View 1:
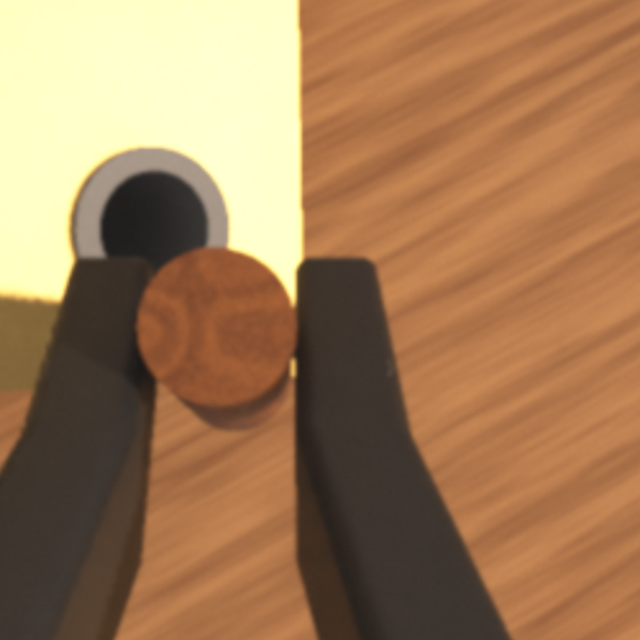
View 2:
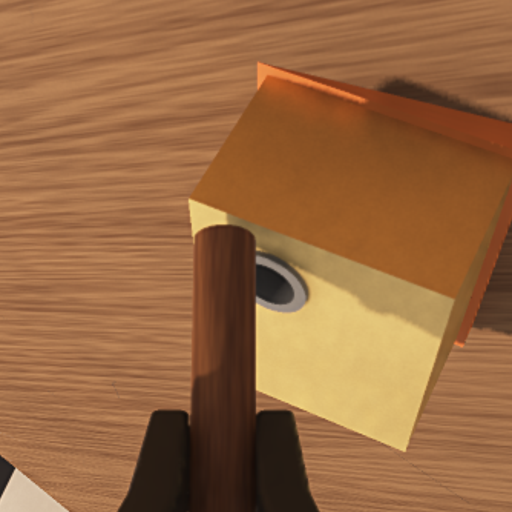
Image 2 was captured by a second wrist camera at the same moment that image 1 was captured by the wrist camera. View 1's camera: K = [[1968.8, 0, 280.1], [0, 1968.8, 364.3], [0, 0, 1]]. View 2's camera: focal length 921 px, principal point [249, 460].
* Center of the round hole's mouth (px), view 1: [154, 229]
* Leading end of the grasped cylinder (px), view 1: [235, 375]
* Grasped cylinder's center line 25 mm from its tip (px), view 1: [230, 361]
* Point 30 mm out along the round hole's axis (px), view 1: [261, 232]
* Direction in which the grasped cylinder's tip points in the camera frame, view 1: [0.00, 0.07, 1.00]
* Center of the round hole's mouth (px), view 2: [267, 284]
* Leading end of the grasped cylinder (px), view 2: [224, 240]
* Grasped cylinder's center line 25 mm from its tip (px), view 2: [223, 346]
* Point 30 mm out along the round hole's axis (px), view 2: [210, 385]
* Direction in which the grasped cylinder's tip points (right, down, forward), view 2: [0.00, -0.96, 0.27]
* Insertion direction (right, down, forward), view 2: [0.43, -0.82, 0.37]
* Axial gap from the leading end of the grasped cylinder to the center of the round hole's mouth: 4.7 mm
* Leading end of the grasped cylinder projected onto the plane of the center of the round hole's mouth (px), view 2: [234, 224]
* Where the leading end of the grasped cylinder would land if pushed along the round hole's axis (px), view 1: [219, 372]

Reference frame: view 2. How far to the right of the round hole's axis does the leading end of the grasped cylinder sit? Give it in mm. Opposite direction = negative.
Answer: -13.4

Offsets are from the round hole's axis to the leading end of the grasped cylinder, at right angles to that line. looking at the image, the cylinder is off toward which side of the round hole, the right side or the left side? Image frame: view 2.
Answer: the left side

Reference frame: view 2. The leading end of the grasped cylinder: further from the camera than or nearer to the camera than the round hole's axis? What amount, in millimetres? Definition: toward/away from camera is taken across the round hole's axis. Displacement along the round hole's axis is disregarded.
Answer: 14.1 mm nearer

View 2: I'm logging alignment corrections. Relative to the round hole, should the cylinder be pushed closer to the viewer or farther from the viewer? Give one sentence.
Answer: It should be pushed farther from the viewer.

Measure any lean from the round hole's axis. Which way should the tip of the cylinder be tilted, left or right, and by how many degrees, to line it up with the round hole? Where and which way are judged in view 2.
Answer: Right, 27 degrees

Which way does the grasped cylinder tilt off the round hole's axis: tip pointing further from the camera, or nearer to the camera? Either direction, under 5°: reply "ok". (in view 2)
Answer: ok
